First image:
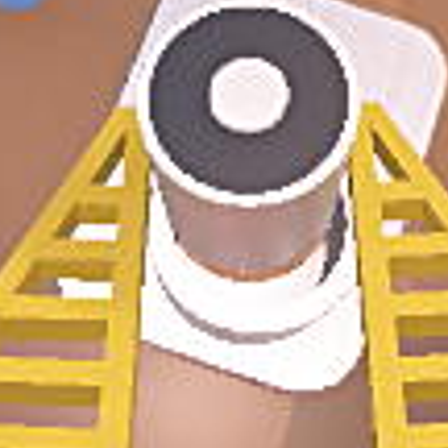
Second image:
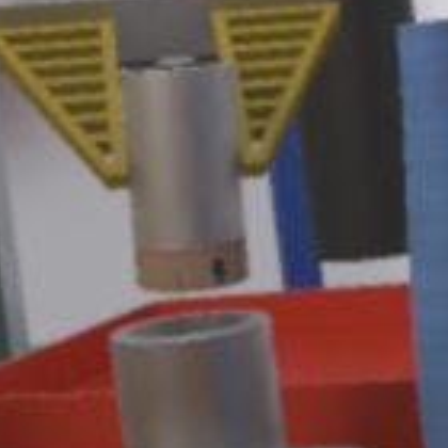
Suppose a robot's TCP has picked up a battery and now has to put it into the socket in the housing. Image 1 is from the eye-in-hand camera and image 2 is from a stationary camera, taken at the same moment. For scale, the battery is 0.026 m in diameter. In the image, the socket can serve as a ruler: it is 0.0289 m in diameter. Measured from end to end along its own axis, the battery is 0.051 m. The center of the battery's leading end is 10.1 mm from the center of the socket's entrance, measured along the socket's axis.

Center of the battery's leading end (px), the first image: (249, 202)
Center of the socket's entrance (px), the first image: (260, 222)
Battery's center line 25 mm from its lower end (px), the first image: (249, 157)
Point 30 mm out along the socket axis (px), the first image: (271, 188)
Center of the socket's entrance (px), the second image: (189, 324)
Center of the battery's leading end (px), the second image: (193, 281)
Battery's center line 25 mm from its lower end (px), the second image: (184, 174)
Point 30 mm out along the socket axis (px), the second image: (172, 196)
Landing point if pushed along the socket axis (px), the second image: (198, 324)
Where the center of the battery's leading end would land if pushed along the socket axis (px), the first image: (247, 213)
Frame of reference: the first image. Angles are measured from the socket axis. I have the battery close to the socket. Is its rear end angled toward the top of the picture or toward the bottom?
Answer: Top
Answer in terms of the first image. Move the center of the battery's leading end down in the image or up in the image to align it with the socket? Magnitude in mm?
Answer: 1.6 mm down
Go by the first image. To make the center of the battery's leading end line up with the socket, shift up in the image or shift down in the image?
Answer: Down
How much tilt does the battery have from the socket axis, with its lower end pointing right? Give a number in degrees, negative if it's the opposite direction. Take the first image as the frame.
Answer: 3
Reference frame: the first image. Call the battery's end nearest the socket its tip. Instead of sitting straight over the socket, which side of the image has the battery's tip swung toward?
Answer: Right
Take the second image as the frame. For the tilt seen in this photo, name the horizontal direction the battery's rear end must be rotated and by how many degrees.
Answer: Left, 3°
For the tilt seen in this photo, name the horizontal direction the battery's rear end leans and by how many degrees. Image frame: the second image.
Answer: Right, 3°
